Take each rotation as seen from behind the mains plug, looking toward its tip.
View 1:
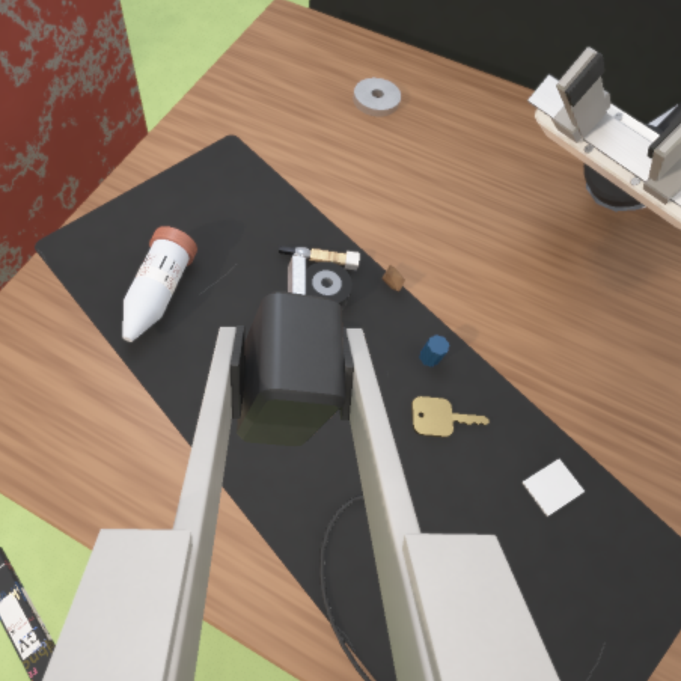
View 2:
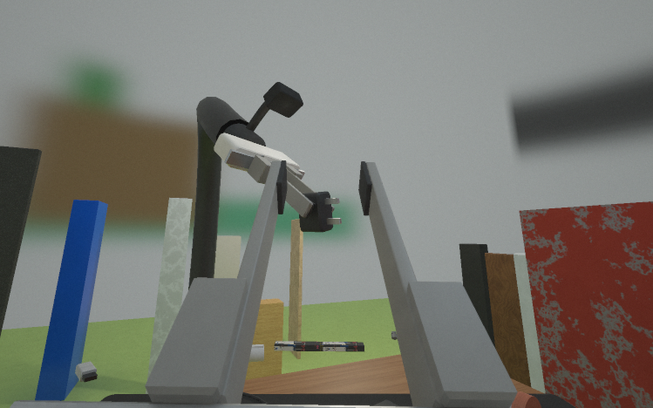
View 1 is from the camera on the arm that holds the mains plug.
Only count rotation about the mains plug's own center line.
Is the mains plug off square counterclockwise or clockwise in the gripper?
Clockwise

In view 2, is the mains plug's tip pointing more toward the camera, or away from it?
Toward
